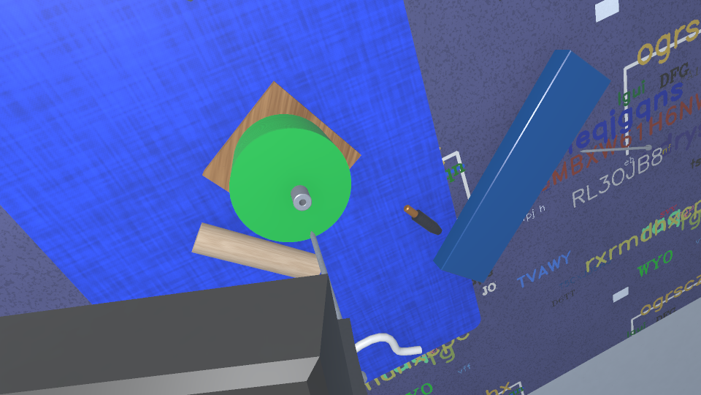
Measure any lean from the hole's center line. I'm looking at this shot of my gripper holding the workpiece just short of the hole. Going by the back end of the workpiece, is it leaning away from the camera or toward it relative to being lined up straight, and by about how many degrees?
Away from the camera, 5°

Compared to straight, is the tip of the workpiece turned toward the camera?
Yes

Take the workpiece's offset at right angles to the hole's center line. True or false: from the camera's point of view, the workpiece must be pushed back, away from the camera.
False

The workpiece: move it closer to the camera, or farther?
Closer

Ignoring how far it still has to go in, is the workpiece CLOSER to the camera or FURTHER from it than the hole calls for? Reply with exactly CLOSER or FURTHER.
FURTHER
